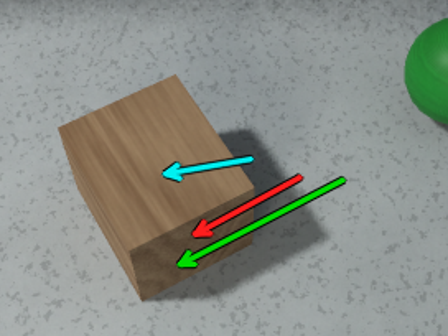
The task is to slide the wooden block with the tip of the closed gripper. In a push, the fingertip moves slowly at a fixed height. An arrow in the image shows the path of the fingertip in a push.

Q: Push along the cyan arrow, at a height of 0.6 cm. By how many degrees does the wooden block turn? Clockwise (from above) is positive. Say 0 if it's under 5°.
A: -37
